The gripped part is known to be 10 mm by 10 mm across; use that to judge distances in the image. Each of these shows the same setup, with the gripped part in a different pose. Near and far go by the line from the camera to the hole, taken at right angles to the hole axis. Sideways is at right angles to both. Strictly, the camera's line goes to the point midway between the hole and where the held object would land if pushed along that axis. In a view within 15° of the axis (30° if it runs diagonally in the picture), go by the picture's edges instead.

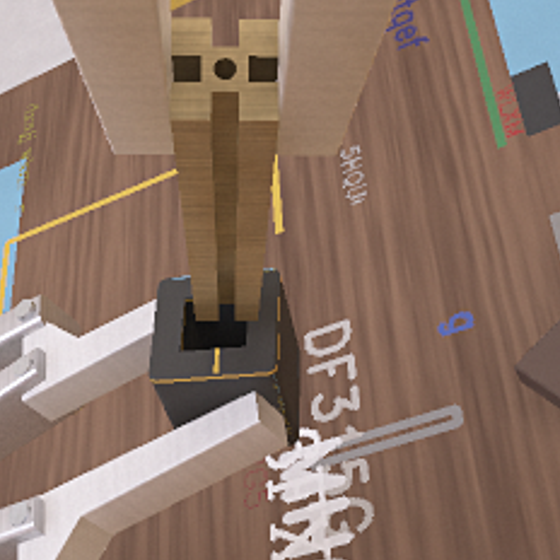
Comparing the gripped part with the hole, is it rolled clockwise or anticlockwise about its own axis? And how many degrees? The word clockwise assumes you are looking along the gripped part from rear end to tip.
0°
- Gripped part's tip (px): (226, 291)

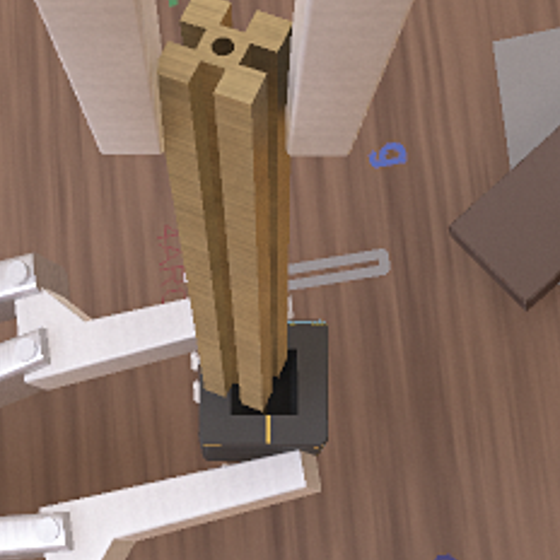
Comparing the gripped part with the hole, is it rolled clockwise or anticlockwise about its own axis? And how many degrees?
Clockwise, 23°
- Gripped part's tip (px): (245, 373)

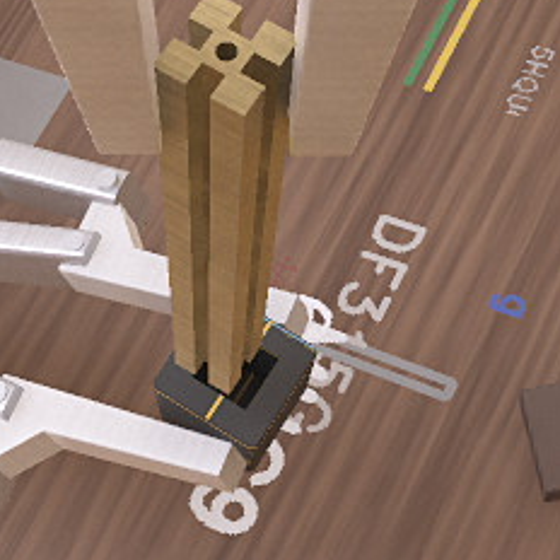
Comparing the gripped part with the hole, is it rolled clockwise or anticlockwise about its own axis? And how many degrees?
Anticlockwise, 1°
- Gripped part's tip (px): (218, 354)

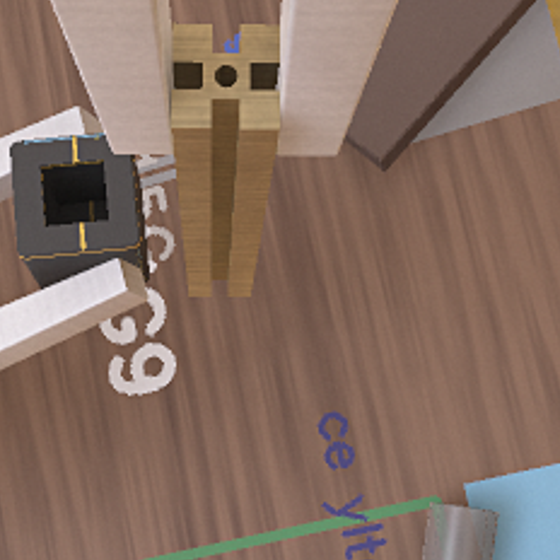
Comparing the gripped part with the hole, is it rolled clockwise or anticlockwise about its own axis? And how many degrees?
Clockwise, 6°
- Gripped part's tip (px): (219, 266)

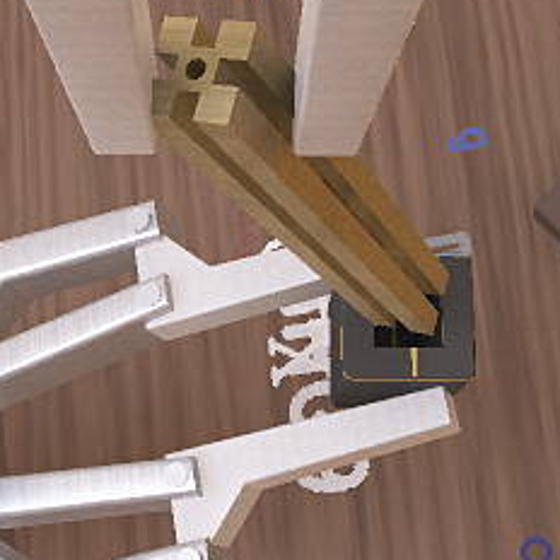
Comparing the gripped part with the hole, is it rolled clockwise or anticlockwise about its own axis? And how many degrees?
Clockwise, 17°
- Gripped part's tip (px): (410, 299)

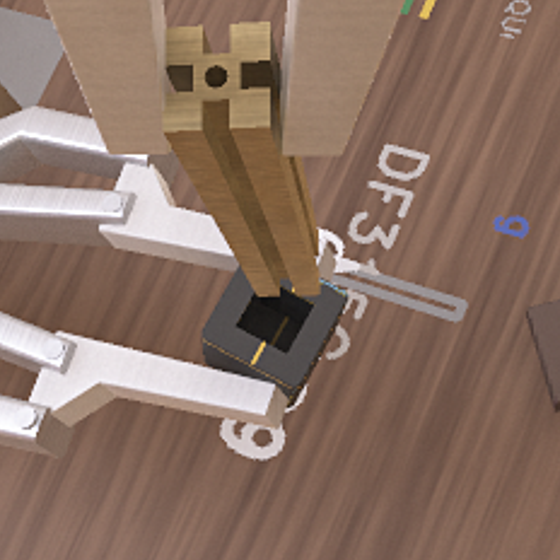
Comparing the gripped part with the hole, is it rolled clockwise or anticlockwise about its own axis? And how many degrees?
Anticlockwise, 29°
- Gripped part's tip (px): (288, 265)

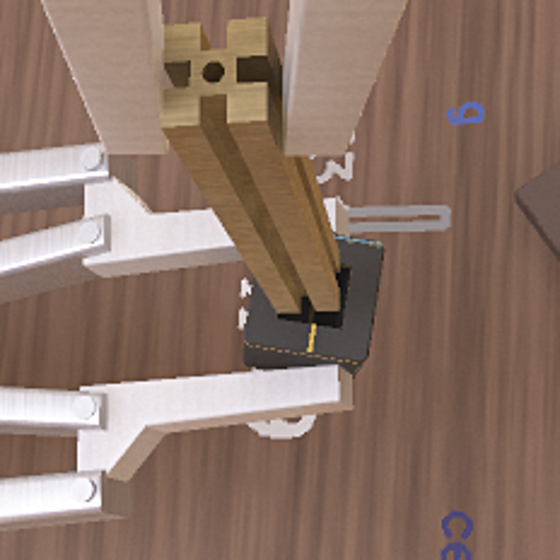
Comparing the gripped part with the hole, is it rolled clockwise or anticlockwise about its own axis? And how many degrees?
Anticlockwise, 9°
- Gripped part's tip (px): (308, 281)

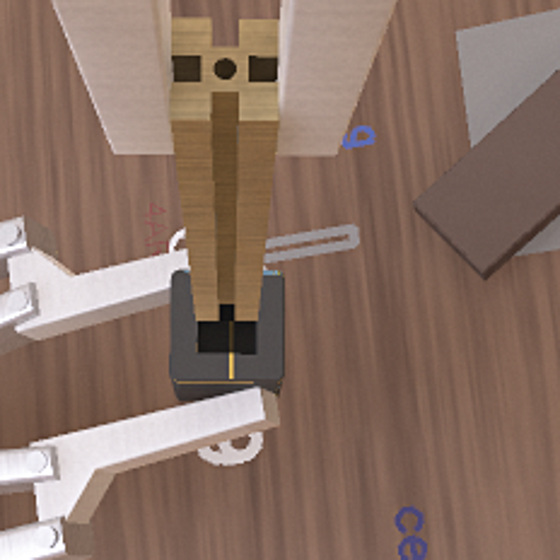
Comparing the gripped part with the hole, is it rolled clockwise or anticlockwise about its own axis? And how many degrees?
0°
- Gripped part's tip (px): (226, 291)
